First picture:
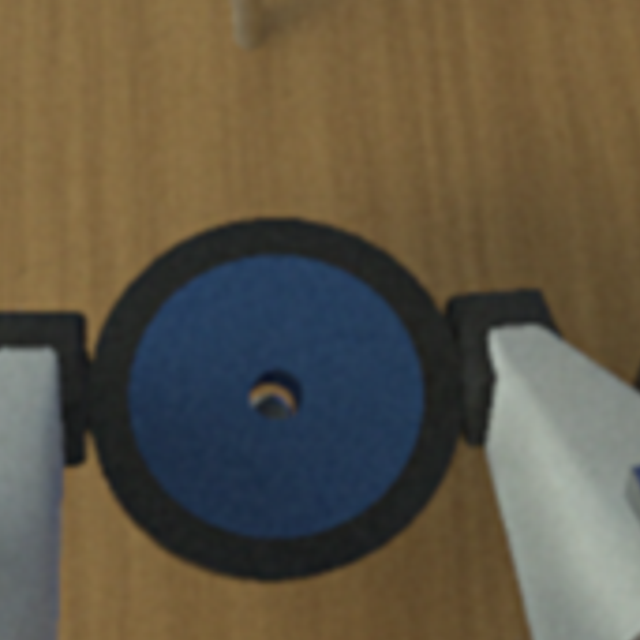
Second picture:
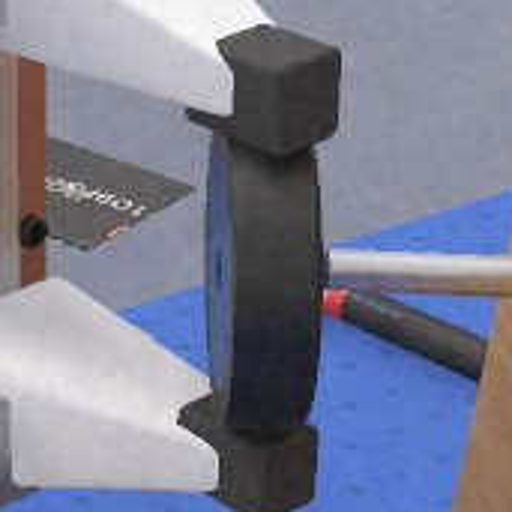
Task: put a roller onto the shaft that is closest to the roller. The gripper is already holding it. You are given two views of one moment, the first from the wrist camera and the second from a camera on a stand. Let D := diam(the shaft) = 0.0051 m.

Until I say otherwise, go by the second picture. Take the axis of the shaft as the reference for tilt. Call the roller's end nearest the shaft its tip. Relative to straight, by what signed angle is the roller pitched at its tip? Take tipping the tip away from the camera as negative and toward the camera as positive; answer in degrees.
+6°
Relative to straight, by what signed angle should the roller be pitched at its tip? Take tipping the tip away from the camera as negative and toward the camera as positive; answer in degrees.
-6°
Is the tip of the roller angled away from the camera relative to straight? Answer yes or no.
no
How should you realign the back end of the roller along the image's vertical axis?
Tilt it up
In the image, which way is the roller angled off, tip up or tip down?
Tip up
